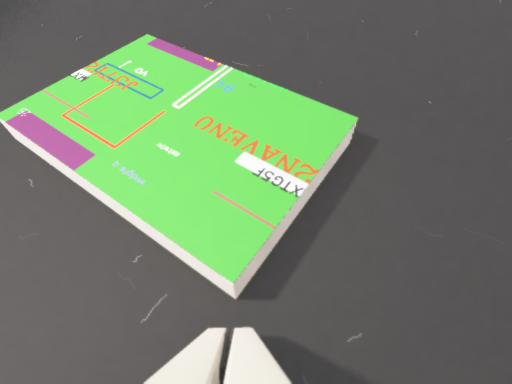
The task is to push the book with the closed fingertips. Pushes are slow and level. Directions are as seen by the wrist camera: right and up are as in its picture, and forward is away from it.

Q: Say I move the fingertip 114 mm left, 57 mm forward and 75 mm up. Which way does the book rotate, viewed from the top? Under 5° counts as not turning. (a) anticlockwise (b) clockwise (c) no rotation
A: c
